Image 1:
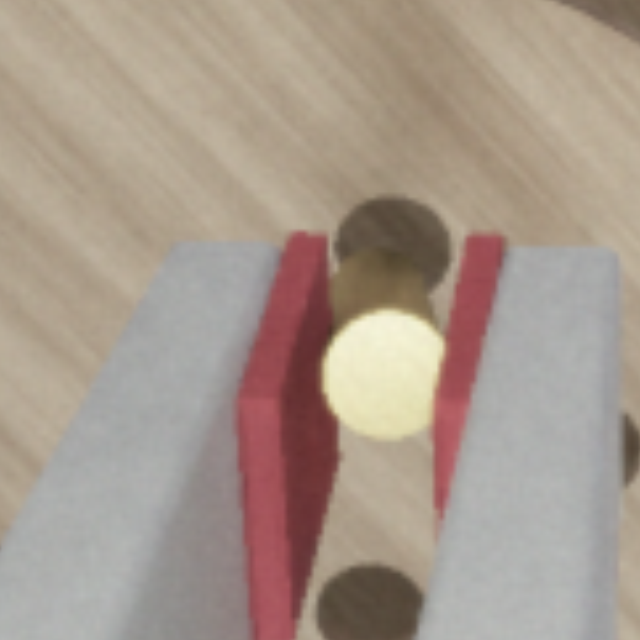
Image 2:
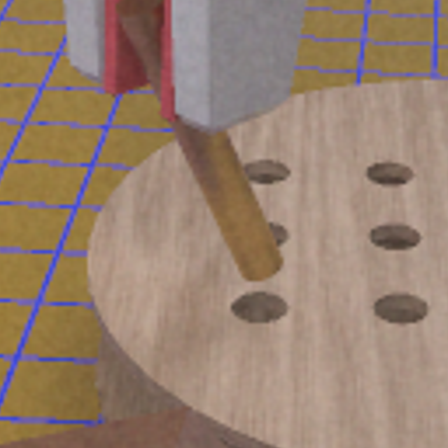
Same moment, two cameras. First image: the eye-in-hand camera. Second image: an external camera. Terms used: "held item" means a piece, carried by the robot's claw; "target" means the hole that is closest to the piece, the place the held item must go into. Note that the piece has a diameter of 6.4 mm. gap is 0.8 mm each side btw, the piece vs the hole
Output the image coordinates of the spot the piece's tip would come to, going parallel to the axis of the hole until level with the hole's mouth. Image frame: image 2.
(262, 308)
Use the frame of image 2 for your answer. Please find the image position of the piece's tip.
(261, 265)
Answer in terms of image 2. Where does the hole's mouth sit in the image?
(259, 307)
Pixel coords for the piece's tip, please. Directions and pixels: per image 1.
(377, 295)
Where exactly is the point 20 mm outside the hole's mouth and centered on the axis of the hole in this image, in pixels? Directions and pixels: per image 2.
(258, 185)
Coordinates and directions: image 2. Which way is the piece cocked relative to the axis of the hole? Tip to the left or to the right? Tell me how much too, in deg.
right, 18.0°
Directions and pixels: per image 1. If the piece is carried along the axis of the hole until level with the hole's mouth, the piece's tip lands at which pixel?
(388, 251)
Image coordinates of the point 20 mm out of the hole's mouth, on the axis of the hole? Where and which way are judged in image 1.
(362, 380)
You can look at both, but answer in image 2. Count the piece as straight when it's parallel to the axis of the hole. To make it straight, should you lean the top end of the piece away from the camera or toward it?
away
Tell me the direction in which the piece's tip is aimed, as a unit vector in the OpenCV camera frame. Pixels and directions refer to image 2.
[0.22, 0.66, 0.72]
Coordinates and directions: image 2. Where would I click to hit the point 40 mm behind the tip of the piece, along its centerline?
(157, 37)
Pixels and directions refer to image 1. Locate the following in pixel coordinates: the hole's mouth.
(393, 250)
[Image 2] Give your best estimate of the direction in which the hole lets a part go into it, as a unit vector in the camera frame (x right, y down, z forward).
[-0.07, 0.81, 0.58]
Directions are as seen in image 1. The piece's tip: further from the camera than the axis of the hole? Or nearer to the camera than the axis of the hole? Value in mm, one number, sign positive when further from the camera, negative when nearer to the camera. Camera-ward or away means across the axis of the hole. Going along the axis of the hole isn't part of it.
+0.2
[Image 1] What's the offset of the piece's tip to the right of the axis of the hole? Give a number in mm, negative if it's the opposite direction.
-0.3
